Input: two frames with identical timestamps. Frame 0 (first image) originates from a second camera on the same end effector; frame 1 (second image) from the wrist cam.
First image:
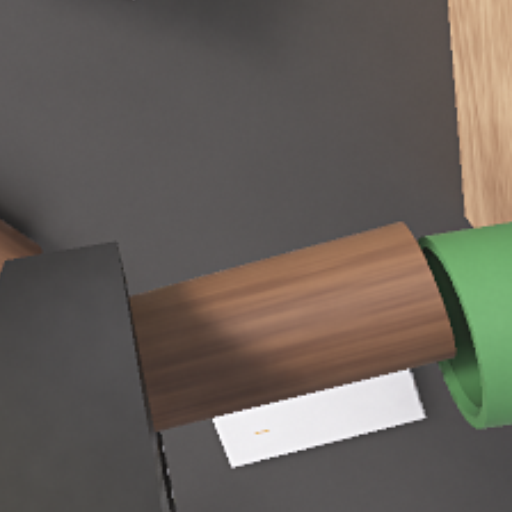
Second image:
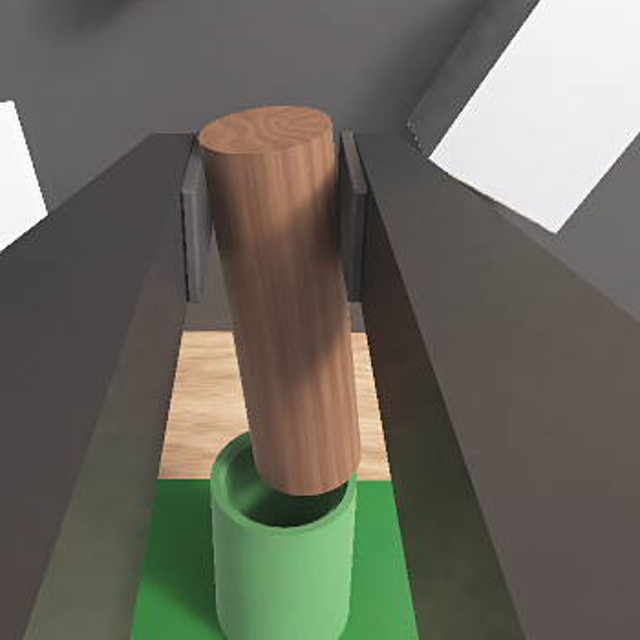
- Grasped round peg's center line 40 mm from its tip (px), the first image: (163, 356)
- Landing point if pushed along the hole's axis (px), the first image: (435, 286)
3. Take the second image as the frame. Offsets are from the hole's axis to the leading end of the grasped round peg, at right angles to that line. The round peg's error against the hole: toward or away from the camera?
Away
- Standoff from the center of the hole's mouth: 1 mm
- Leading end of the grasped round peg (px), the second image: (307, 453)
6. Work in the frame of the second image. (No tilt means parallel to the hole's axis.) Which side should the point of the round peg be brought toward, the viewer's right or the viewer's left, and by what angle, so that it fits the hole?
The viewer's left, 6.8°
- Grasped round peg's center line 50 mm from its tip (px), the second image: (276, 214)
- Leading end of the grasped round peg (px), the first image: (425, 288)
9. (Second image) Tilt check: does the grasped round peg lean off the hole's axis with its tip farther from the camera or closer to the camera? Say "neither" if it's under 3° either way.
neither
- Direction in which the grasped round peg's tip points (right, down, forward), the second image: [0.12, 0.90, 0.43]
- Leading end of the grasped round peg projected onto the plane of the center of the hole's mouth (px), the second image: (307, 458)
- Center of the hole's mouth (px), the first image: (447, 329)
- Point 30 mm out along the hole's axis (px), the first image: (239, 361)
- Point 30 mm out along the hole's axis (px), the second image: (284, 338)
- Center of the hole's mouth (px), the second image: (283, 475)
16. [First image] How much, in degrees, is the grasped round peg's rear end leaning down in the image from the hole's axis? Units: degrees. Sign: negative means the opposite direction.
5.5
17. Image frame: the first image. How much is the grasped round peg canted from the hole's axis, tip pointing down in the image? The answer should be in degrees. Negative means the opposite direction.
-5.5
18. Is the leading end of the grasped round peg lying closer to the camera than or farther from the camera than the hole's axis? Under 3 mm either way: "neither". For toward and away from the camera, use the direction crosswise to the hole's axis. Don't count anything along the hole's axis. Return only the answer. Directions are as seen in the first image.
neither
